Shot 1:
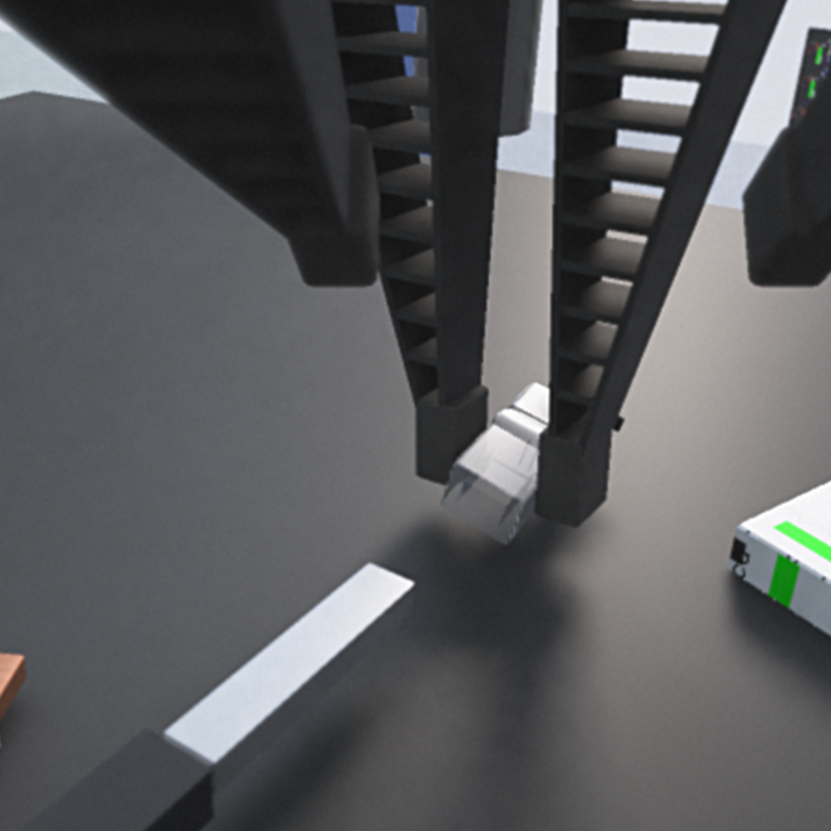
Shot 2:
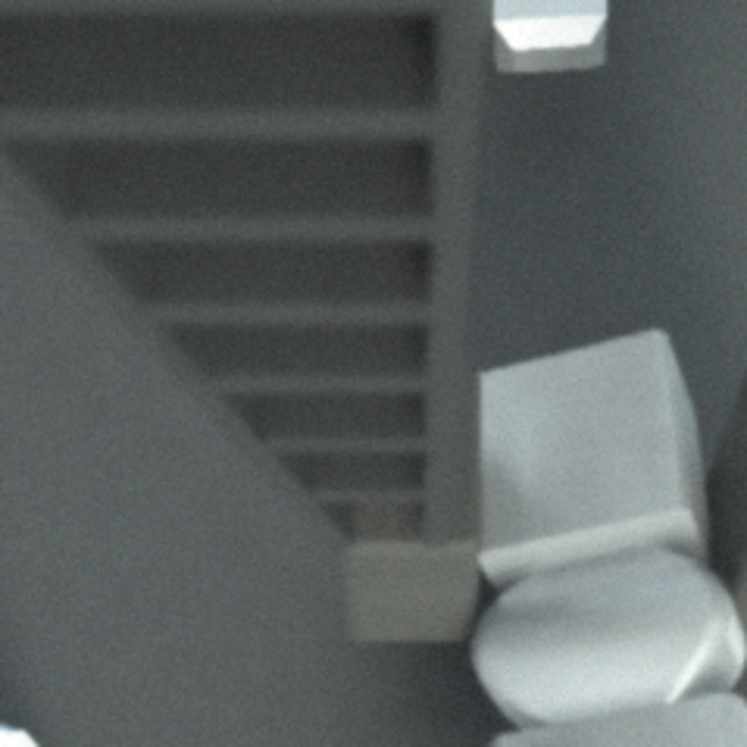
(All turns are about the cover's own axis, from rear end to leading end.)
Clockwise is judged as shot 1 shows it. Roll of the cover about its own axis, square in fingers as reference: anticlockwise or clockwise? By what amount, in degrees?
19.2° clockwise
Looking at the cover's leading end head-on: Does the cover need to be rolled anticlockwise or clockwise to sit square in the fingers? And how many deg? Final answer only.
19.2° anticlockwise
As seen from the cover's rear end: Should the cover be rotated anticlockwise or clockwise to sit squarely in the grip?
Clockwise
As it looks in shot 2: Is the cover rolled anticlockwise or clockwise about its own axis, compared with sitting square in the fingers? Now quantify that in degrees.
19.2° anticlockwise
